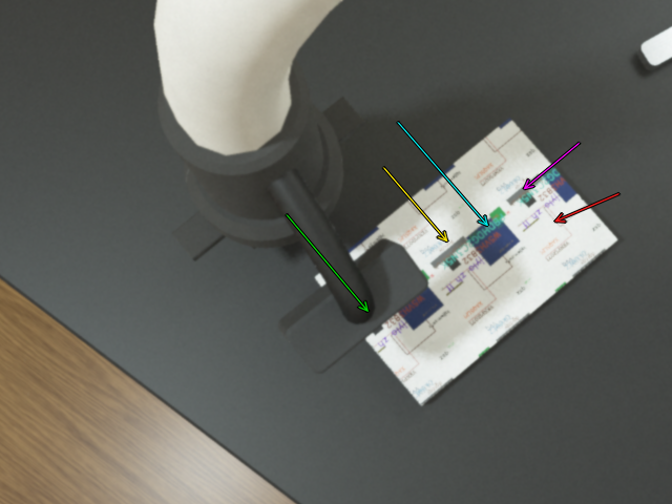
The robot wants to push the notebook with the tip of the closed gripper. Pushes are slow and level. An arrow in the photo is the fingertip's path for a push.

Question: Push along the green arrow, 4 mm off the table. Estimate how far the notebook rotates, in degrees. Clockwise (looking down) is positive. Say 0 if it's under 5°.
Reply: -21
